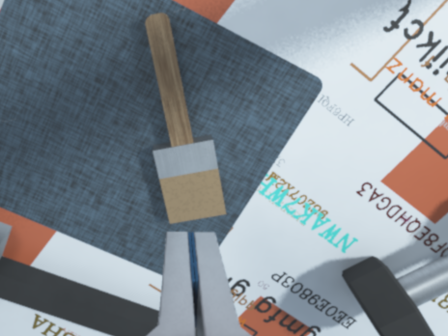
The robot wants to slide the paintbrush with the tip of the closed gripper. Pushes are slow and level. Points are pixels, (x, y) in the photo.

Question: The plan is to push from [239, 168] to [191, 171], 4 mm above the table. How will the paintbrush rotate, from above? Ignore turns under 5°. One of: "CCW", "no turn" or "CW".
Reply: CW
